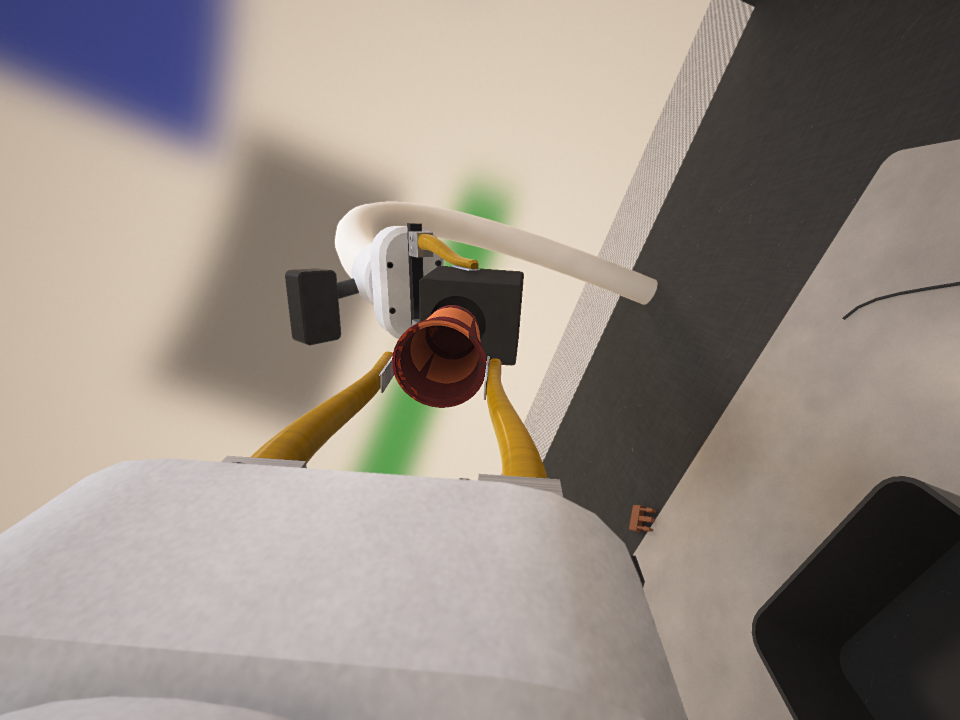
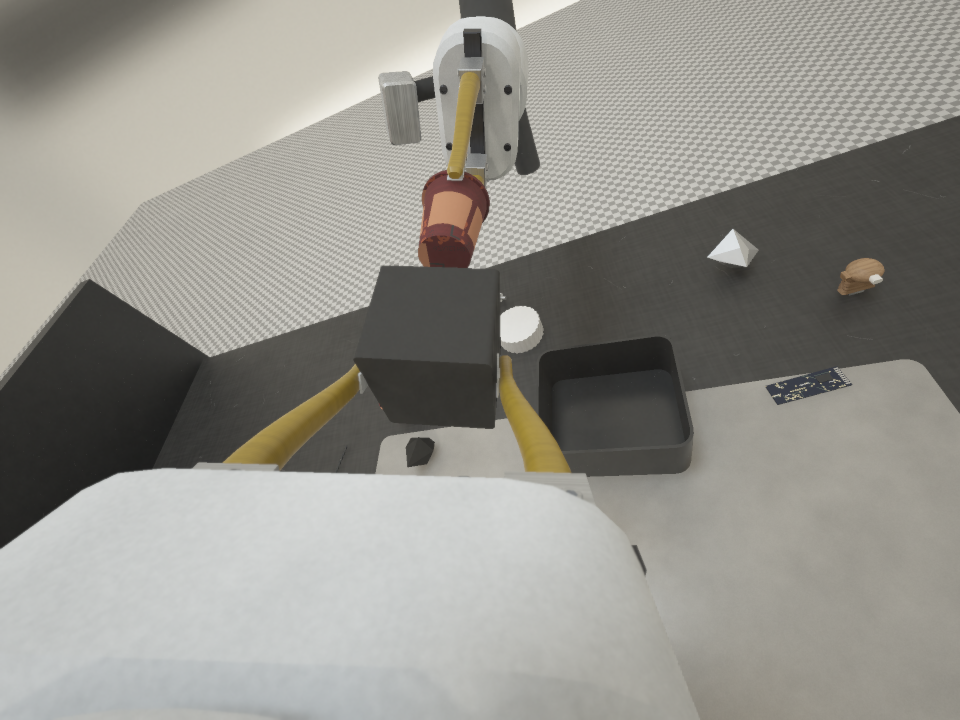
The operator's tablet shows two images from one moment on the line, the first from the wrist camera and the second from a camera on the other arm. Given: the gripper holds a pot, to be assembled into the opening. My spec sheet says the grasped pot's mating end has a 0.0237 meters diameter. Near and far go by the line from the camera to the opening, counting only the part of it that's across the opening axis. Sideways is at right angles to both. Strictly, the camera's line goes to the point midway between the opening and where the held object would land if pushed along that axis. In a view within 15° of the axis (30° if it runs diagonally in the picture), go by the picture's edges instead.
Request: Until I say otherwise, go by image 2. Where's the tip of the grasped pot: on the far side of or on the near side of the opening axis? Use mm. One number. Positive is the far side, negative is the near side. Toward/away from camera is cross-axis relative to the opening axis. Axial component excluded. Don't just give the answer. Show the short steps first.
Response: Image 2: tip at [444, 257], opening at [447, 302]
Image 1: tip at [453, 330], opening at [457, 323]
Let g be the gap along the axis, d the offset away from image 2's camera, and s the offset to the right in image 2
s ≈ -4.7 mm
In image 2 it looks 19.4 mm out along the axis: 0.78 g - 0.62 d - 0.01 s = 19.4
In image 1 it looks -0.1 mm across the axis (right is positive): 0.74 d + 0.67 s = -0.1
Solving: g = 28.1 mm, d = 4.1 mm
Answer: 4.1

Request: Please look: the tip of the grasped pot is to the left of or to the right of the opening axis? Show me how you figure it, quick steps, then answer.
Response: Tip at [444, 257], opening at [447, 302]
Gap along the axis ≈ 28.0 mm
Pushed straight in, it lands at [434, 306]
Its miss has a component of 11.7 px left
Scale that way ≈ 2.48 px/mm
Offset = 11.7 / 2.48 = 4.7 mm
Answer: left

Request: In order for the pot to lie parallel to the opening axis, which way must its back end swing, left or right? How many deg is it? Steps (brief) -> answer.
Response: Tip at [444, 257]
30 mm back along its center line: [453, 215]
If it were straight, that would be at [452, 212]
The difference has a component of 1.0 px right
At about 2.08 px/mm, that's 1.0 / 2.08 = 0.5 mm
Its back end leans asin(0.5 / 30) = 1° that way, so its tip points left
Answer: left, 1 degree

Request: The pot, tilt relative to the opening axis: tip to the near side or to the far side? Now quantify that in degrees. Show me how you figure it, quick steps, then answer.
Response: Tip at [444, 257]
30 mm back along its center line: [453, 215]
If it were straight, that would be at [452, 212]
The difference has a component of 3.0 px to the far side
At about 1.65 px/mm, that's 3.0 / 1.65 = 1.8 mm
Its back end leans asin(1.8 / 30) = 3° that way, so its tip points to the near side
Answer: near side, 3 degrees

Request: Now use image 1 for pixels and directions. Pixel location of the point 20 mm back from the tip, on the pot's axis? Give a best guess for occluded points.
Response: [447, 345]

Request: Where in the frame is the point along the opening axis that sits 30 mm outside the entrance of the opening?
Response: [445, 342]

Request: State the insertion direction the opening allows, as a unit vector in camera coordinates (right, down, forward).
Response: [0.11, -0.36, 0.93]

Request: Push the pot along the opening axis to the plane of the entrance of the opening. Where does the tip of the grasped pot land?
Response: [463, 313]
